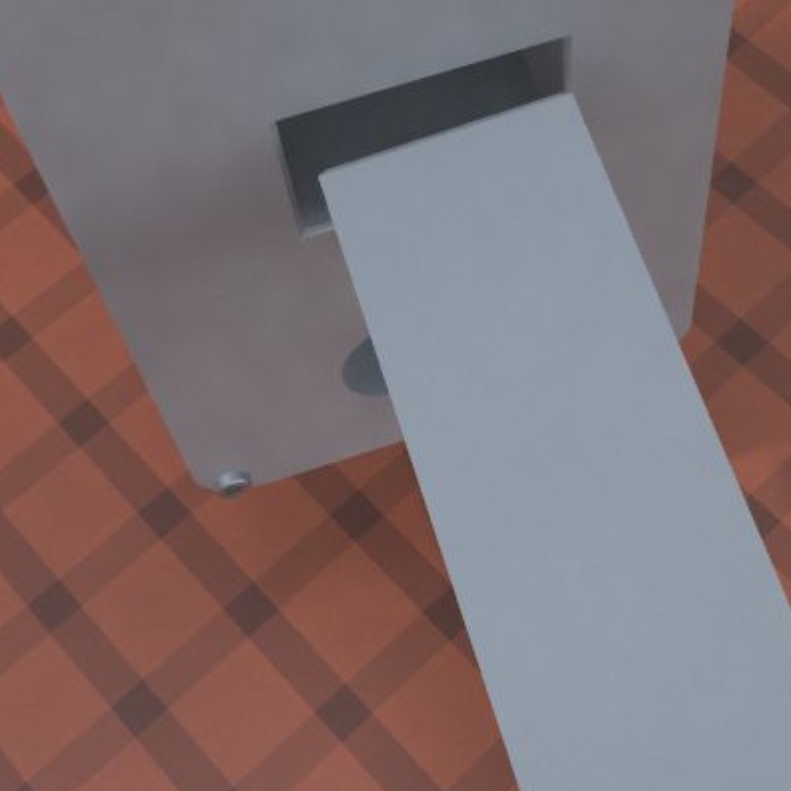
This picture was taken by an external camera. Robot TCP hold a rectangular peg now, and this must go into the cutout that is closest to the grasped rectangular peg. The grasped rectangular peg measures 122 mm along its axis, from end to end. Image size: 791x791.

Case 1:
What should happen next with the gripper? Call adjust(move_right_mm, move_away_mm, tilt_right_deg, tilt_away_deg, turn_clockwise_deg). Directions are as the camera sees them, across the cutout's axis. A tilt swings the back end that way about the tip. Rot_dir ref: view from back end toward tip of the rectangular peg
adjust(-1.2, -1.1, 0, -3, 3)
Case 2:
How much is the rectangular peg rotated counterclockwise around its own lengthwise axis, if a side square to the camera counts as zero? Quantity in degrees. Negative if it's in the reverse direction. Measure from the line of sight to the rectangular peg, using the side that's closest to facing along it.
-5
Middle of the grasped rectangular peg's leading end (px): (450, 169)
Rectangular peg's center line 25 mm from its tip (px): (515, 341)
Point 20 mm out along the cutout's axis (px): (478, 271)
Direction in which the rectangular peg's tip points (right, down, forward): [-0.30, -0.83, 0.46]
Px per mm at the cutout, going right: 7.9
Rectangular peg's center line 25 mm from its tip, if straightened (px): (513, 336)
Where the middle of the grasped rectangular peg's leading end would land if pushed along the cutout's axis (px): (440, 142)
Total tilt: 3°
